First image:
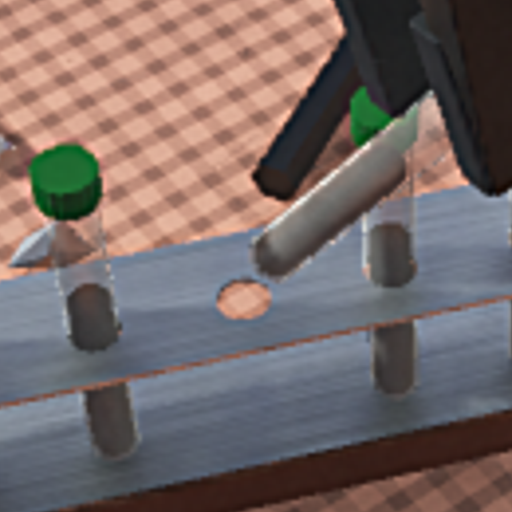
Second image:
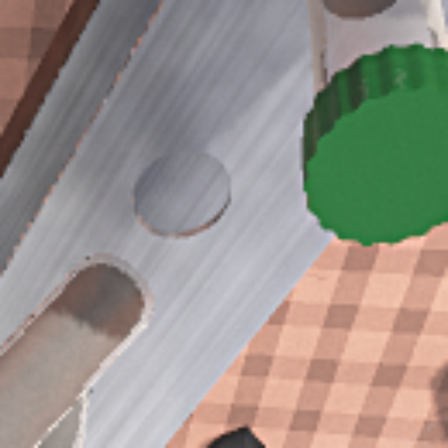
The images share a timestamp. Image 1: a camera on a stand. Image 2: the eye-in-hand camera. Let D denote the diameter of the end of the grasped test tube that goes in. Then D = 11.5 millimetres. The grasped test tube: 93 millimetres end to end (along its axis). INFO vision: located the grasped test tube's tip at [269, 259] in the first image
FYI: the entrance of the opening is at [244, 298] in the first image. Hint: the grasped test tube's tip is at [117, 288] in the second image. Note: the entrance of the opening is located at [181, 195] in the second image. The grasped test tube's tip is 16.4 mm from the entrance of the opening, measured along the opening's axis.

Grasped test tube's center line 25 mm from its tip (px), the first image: [324, 215]
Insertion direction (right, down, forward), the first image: [0.01, 0.66, 0.75]
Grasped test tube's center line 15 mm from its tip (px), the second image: [43, 369]
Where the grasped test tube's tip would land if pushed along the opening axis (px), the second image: [123, 219]
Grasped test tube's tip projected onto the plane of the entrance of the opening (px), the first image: [274, 308]
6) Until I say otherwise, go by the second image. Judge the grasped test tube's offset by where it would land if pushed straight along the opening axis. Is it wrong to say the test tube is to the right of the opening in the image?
Yes
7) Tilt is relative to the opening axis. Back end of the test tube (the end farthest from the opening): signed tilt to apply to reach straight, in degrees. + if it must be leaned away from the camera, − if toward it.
-14°
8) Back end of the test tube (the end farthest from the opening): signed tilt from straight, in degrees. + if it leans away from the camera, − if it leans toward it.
14°
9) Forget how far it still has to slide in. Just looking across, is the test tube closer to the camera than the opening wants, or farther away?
farther away
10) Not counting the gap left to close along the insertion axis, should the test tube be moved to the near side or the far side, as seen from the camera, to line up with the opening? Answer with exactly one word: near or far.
near
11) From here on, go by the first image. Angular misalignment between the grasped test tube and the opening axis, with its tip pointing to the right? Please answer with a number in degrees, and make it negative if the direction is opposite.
-29
